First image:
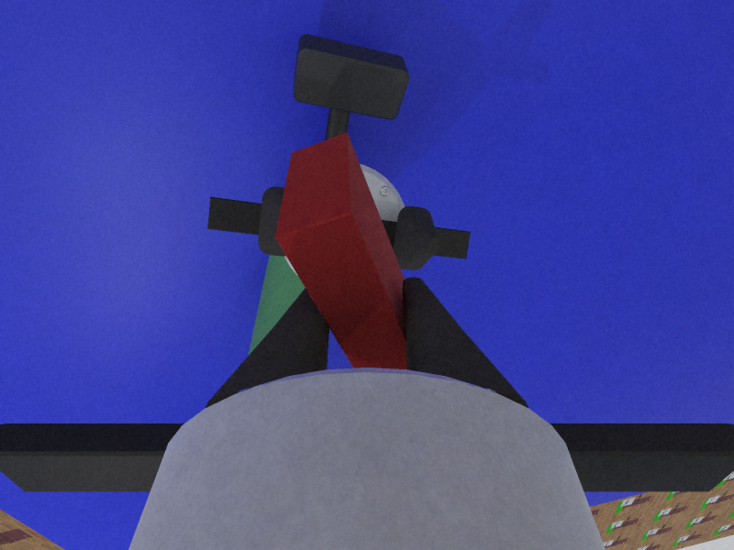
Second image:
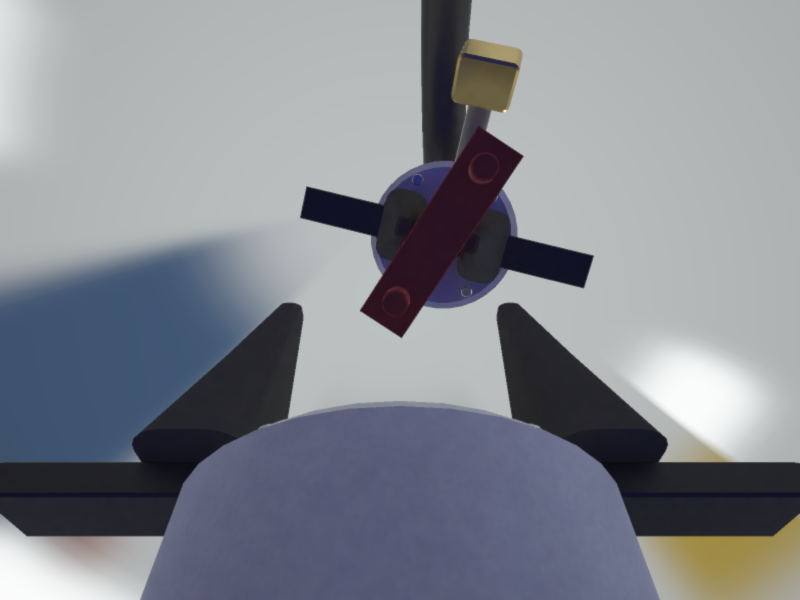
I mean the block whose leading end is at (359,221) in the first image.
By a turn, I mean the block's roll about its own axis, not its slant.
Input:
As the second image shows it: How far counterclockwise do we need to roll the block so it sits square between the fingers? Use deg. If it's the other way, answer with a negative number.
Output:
19
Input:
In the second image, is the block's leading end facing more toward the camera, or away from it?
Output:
Toward
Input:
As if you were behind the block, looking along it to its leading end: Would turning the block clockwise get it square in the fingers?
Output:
Yes
